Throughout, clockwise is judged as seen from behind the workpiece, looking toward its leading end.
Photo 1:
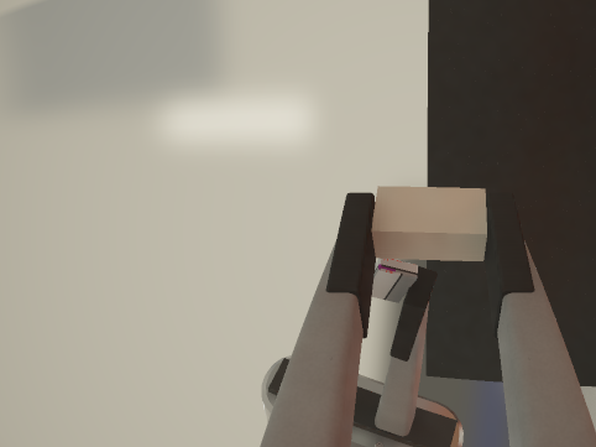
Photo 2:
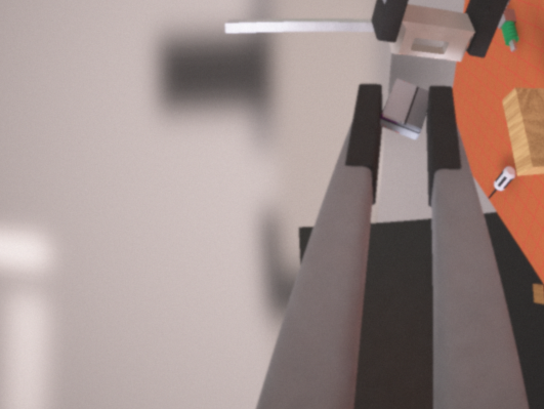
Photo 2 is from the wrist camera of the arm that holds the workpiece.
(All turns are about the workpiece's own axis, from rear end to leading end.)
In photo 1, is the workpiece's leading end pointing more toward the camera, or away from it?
toward
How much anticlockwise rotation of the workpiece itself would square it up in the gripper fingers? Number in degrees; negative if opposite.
15
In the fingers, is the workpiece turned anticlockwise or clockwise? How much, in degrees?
clockwise, 15°
